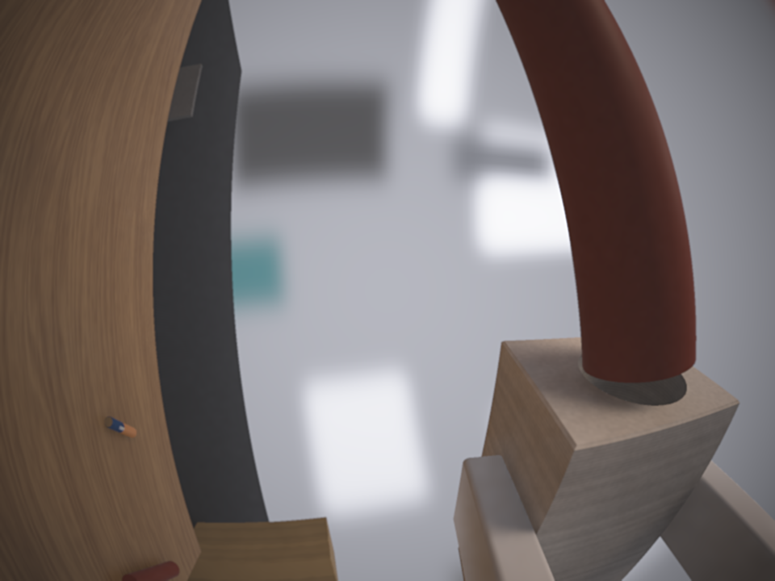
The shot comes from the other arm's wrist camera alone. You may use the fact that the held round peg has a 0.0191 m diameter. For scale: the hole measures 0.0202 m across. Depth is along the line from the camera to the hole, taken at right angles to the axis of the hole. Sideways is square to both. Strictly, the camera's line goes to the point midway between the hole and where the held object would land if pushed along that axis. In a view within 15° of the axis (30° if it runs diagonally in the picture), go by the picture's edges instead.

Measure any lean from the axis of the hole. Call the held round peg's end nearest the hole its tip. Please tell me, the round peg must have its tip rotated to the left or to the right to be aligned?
To the left.
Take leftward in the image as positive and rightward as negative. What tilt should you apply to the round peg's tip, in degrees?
17°
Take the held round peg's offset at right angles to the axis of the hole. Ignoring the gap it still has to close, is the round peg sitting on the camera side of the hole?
Yes
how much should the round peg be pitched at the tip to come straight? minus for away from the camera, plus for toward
-4°
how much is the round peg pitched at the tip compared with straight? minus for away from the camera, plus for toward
+4°
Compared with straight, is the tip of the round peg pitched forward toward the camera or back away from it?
The tip is pitched forward toward the camera.
